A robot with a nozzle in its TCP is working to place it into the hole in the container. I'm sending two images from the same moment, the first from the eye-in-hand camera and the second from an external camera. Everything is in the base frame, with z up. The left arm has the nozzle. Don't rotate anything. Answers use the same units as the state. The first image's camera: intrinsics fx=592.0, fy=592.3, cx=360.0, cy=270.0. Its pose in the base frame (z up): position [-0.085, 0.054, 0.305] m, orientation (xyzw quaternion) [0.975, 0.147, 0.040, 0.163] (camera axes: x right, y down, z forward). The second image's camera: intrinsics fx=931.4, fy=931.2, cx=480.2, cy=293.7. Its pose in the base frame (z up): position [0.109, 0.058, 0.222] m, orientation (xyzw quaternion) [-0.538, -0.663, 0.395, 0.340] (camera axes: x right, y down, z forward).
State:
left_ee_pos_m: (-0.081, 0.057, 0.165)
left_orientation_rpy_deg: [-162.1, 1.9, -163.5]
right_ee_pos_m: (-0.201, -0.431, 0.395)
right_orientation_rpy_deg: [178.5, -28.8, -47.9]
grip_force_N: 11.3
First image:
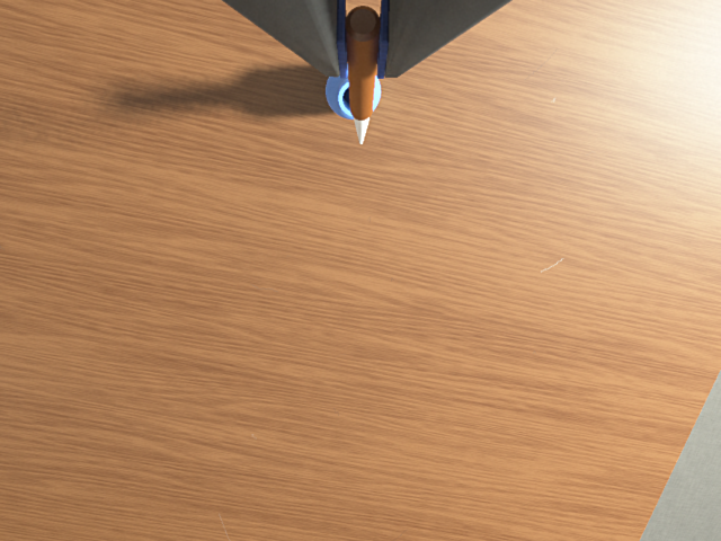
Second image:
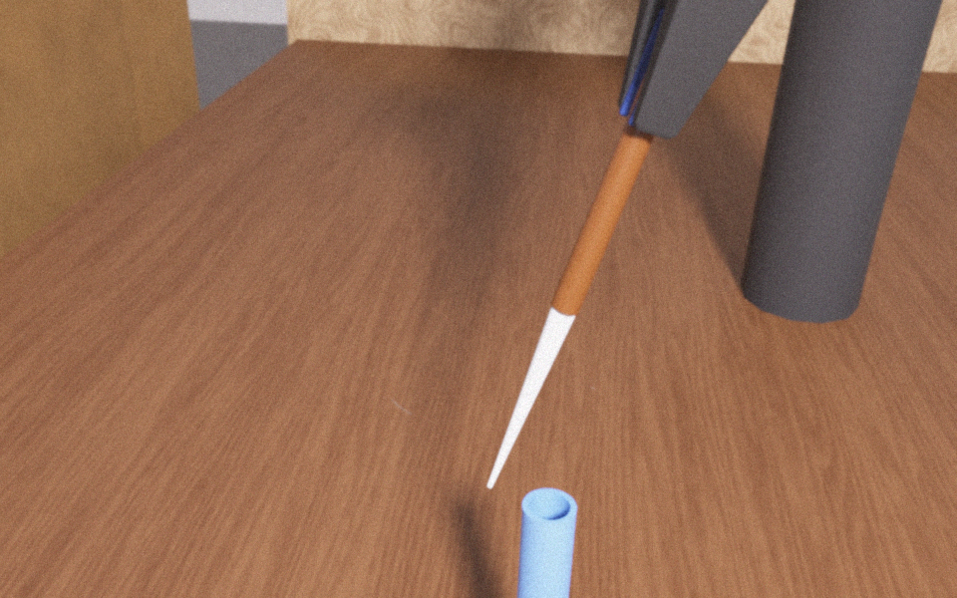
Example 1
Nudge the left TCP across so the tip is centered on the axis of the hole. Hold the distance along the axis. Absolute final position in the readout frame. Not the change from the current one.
(-0.087, 0.071, 0.165)
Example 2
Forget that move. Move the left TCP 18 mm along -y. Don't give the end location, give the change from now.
(0.000, -0.018, 0.000)
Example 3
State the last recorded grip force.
11.3 N
